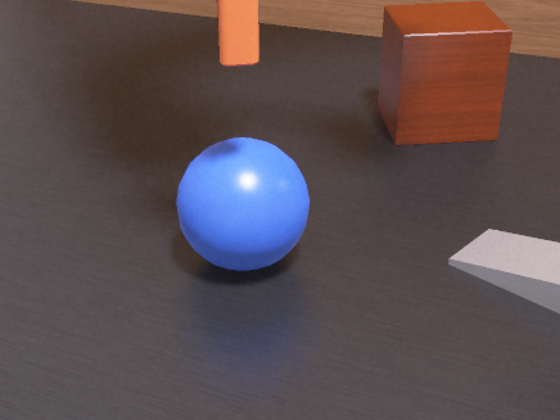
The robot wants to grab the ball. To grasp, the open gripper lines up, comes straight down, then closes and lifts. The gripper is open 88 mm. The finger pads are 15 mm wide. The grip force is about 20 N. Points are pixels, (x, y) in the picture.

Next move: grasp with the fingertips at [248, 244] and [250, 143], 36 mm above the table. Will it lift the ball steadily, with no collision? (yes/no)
yes
